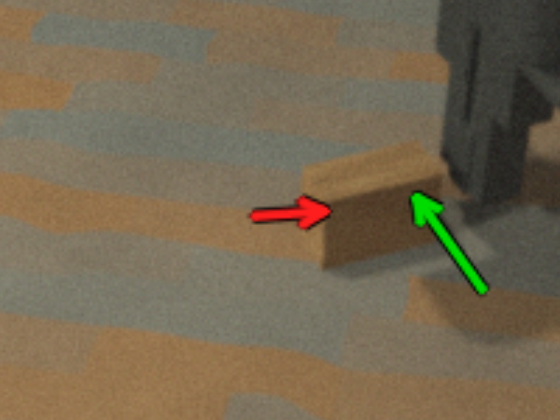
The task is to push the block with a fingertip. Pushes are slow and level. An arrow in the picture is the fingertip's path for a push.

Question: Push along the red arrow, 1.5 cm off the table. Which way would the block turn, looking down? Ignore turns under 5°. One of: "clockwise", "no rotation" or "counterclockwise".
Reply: no rotation

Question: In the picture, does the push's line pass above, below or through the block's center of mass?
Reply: Through it

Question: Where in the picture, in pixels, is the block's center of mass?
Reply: (370, 205)

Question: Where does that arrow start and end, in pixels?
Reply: From (254, 216) to (325, 211)
